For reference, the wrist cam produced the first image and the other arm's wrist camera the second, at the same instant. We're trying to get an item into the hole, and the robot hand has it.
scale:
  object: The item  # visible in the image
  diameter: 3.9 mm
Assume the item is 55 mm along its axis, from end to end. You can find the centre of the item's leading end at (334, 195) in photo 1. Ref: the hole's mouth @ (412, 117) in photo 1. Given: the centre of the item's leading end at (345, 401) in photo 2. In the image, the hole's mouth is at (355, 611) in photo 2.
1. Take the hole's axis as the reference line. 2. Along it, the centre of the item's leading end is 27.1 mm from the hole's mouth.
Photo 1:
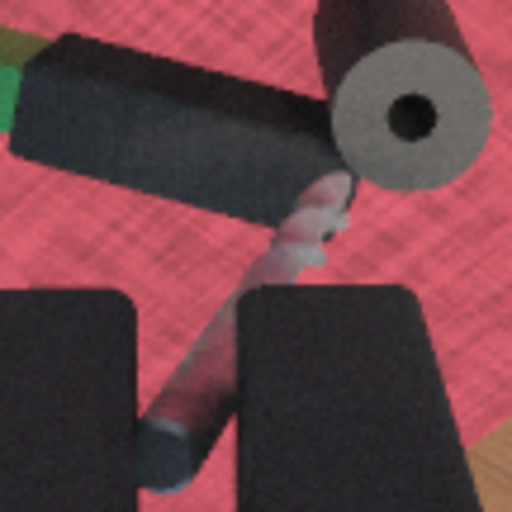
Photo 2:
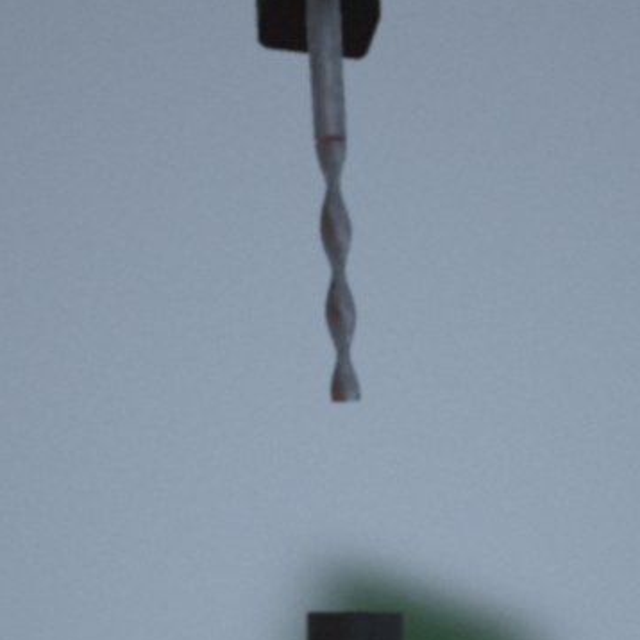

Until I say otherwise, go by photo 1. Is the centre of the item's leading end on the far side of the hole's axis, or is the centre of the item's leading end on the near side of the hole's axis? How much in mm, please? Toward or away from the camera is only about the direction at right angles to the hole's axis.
5.1 mm to the near side
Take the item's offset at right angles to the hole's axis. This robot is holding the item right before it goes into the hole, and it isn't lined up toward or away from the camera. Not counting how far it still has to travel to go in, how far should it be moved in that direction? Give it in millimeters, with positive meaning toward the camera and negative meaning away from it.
-5.1 mm
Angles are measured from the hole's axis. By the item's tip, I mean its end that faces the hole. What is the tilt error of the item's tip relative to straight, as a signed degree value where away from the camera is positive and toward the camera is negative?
+9°
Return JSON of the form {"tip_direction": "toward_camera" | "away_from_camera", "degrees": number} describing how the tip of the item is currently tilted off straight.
{"tip_direction": "away_from_camera", "degrees": 9}
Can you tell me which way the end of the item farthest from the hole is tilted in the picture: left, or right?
Left
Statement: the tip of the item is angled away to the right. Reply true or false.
true
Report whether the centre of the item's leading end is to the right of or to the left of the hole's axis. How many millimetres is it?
7.4 mm left
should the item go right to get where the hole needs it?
yes
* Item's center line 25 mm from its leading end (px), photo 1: (271, 290)
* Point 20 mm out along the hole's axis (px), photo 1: (439, 199)
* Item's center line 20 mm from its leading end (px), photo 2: (336, 234)
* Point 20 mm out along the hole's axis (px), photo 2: (354, 468)
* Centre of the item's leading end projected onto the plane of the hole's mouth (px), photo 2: (346, 612)
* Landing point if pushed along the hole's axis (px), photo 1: (311, 84)
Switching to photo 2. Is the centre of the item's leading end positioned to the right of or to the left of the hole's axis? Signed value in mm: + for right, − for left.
-1.2
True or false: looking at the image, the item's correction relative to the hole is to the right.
True
